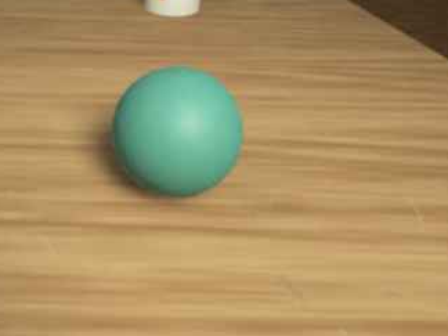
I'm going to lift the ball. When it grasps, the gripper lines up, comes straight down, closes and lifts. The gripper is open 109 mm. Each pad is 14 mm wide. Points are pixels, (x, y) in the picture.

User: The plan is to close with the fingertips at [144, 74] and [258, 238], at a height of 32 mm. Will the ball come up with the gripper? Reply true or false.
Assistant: true
